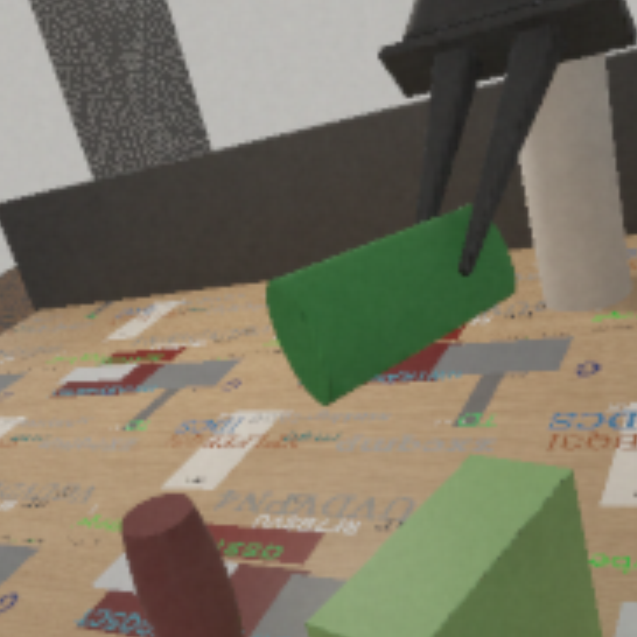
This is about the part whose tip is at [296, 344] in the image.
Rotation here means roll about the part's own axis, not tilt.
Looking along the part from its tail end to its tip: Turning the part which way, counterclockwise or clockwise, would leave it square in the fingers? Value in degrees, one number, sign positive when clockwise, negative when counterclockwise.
-19

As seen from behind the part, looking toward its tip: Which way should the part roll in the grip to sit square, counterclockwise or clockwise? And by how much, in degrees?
19 degrees counterclockwise

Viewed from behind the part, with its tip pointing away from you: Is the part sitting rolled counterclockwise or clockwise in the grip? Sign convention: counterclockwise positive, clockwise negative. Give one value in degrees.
-19

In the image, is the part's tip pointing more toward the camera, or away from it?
Toward
